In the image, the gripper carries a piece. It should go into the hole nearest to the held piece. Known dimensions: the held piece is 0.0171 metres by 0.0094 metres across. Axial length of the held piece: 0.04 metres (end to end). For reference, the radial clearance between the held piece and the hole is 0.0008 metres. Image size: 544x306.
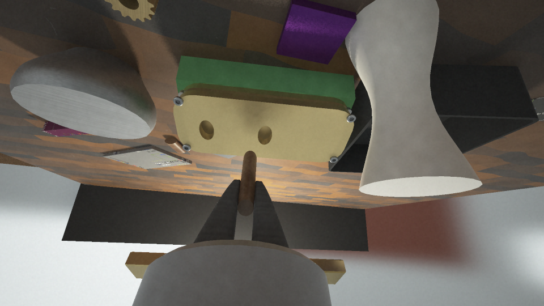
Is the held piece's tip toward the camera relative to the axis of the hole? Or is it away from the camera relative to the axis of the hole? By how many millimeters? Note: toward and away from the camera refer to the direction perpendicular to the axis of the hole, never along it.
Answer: 3.9 mm away
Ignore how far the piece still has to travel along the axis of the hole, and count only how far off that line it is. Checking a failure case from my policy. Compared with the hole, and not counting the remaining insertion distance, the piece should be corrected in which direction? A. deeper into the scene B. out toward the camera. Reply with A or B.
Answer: B
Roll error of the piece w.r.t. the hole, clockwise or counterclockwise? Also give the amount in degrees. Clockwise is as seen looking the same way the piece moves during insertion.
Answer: 1° counterclockwise
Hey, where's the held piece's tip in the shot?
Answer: (250, 159)
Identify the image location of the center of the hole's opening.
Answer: (264, 135)
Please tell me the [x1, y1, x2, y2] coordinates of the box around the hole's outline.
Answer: [257, 125, 272, 144]
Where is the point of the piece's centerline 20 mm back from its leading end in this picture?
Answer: (248, 181)
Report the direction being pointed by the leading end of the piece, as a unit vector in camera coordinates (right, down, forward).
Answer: [-0.01, -0.68, 0.73]
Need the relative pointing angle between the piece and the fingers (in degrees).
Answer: 0
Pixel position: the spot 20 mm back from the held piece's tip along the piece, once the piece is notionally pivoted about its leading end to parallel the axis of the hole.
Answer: (248, 181)
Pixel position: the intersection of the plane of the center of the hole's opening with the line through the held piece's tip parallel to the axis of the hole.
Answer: (251, 138)
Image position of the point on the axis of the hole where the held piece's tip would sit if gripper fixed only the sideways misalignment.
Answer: (264, 156)
